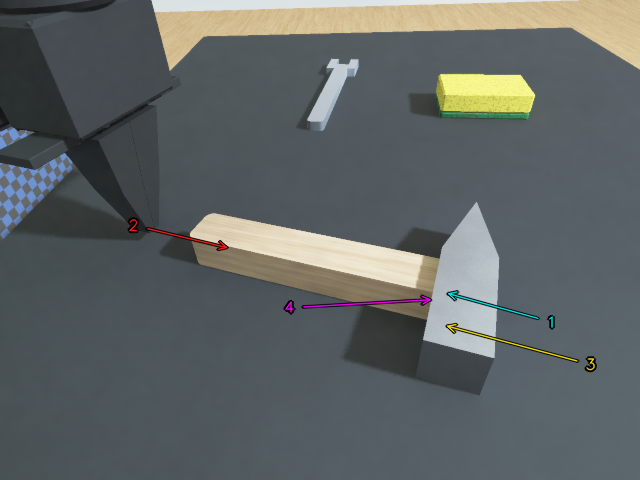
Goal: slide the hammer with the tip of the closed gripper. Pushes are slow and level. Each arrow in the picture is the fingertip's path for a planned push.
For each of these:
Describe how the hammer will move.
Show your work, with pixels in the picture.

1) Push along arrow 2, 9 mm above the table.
Center of mass: [448, 292]
Path: [147, 228] to [226, 247]
Looking along the push, its line passes 1 mm left of the center of mass.
That leaves almost no lever to turn it.
Answer: It slides along with almost no turn.
